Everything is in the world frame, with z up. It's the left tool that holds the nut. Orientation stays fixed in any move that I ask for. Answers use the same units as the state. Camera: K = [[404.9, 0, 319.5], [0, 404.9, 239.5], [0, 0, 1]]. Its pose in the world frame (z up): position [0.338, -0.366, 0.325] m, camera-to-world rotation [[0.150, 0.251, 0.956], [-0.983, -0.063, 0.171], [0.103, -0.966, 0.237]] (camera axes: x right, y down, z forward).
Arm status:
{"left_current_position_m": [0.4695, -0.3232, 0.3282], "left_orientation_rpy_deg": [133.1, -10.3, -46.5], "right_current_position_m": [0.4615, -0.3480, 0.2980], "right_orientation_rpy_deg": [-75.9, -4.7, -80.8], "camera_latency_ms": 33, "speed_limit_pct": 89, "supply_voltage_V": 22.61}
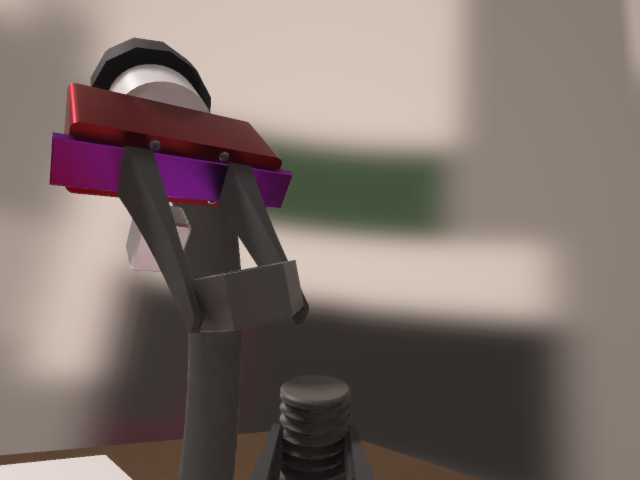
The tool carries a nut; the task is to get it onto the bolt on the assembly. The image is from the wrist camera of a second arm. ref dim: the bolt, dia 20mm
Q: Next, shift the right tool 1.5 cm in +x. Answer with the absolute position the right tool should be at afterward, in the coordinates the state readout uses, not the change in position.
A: [0.4765, -0.3480, 0.2980]
